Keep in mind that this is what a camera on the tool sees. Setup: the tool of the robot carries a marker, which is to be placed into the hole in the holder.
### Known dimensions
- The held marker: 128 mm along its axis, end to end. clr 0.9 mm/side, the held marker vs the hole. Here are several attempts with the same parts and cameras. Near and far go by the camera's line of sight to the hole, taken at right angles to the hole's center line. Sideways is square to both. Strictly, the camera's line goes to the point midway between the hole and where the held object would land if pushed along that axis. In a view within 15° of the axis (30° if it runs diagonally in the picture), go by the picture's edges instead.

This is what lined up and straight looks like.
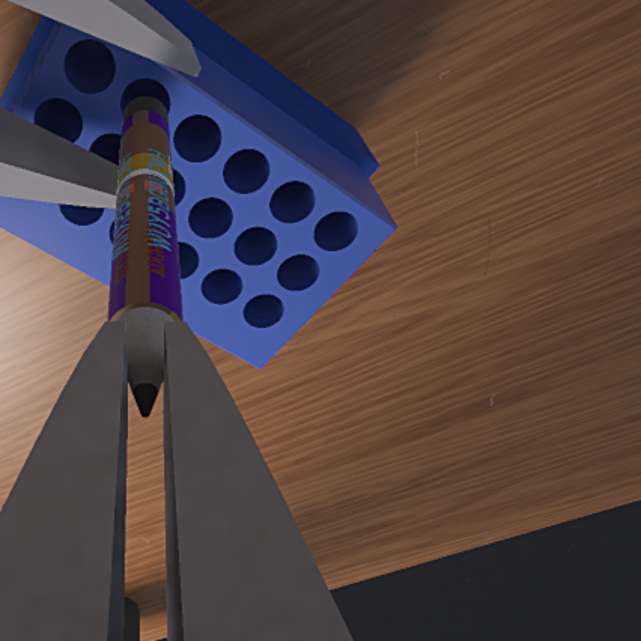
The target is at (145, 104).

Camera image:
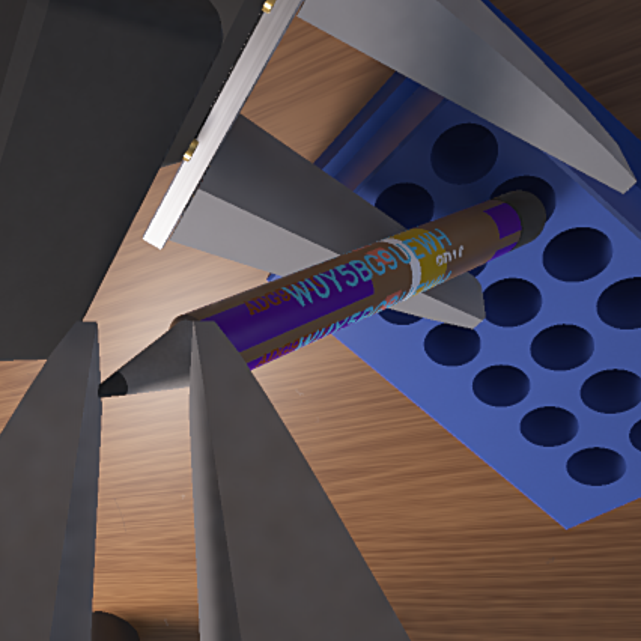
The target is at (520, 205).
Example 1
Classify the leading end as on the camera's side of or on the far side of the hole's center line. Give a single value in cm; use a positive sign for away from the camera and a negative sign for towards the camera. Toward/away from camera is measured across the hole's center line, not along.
0.15
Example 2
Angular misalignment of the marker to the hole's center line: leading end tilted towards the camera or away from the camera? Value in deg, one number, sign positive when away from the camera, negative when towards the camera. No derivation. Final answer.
16
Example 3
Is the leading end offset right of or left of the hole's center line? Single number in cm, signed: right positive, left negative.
-0.05

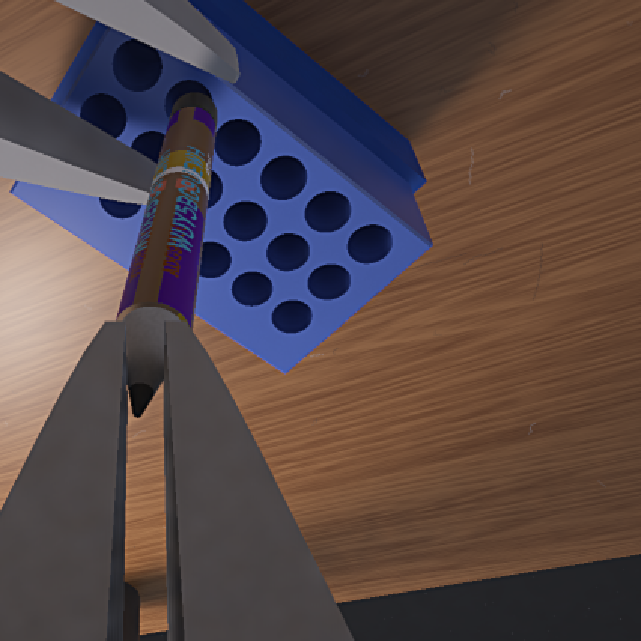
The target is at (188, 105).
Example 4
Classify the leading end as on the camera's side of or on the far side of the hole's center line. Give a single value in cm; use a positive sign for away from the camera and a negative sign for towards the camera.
-0.39
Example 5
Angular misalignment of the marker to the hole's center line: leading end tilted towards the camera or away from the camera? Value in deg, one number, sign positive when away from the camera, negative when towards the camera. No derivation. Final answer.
0
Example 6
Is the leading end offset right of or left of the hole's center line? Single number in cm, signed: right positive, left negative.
0.23

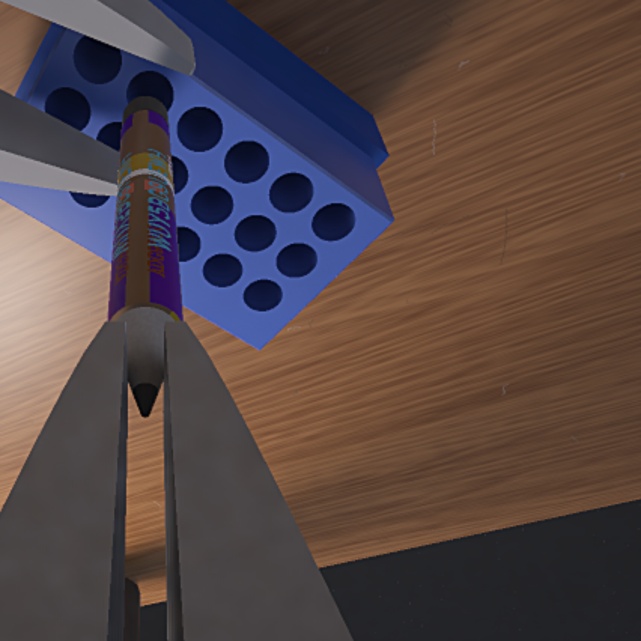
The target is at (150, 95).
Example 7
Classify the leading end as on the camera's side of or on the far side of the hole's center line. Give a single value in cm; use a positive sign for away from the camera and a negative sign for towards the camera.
-0.25
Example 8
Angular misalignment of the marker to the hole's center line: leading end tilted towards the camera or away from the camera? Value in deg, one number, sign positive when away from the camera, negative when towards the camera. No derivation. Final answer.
4

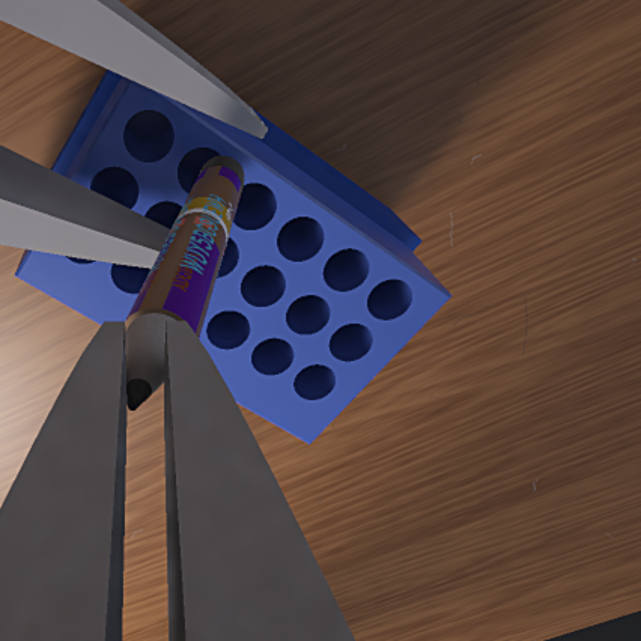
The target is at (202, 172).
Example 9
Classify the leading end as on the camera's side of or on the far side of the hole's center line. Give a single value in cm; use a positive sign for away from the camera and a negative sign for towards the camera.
0.22
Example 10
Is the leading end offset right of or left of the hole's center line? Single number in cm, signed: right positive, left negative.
0.54

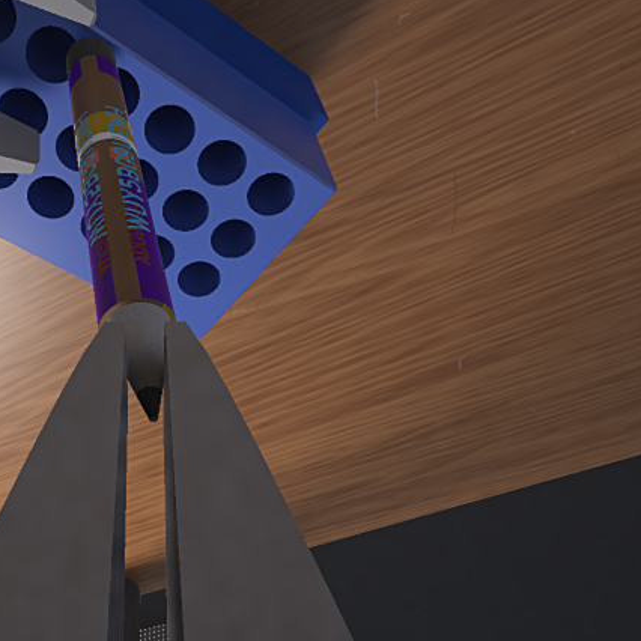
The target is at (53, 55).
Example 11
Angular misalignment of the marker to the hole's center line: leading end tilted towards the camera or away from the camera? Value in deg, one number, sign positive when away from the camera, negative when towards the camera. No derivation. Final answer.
-1
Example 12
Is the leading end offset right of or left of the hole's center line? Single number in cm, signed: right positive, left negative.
1.02

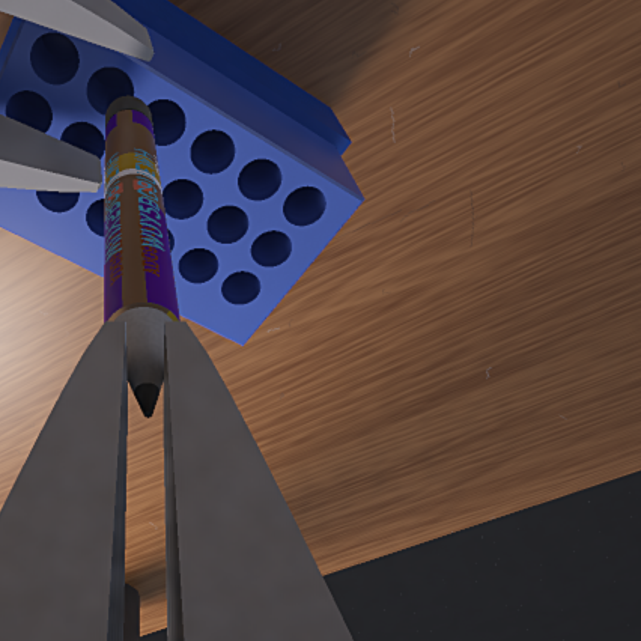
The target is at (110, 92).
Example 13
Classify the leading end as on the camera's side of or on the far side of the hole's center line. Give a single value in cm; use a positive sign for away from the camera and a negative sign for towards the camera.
-0.11
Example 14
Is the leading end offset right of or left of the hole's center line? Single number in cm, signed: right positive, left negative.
0.61

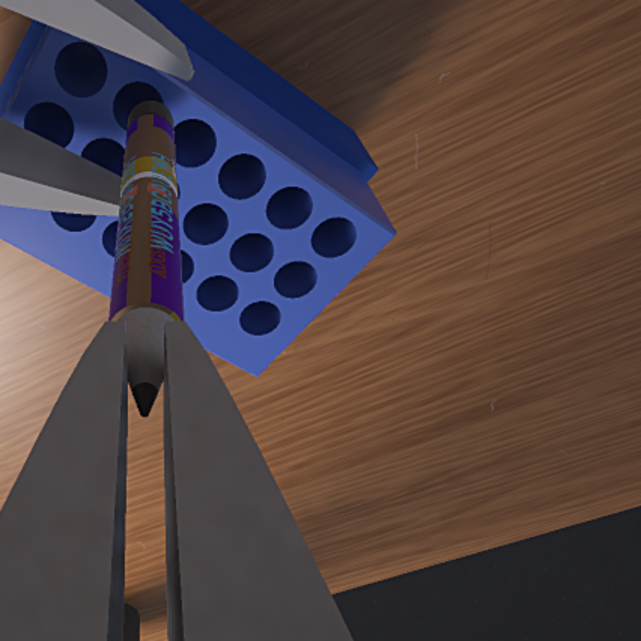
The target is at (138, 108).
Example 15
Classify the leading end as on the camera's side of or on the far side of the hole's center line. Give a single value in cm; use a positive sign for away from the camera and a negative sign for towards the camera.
0.20
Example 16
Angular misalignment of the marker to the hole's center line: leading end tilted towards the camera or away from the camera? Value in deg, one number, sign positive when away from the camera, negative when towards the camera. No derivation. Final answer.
1
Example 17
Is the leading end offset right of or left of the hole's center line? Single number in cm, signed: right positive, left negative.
0.37
